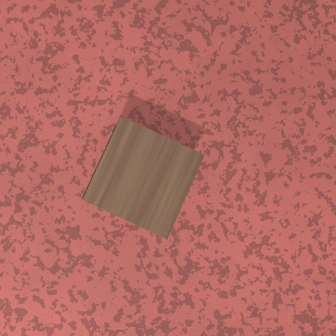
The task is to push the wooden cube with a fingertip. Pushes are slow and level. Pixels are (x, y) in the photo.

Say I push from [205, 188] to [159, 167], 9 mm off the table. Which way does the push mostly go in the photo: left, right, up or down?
left

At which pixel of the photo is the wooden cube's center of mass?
[137, 178]

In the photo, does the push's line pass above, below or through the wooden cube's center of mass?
Above it

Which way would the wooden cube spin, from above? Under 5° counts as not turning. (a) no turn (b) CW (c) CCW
c
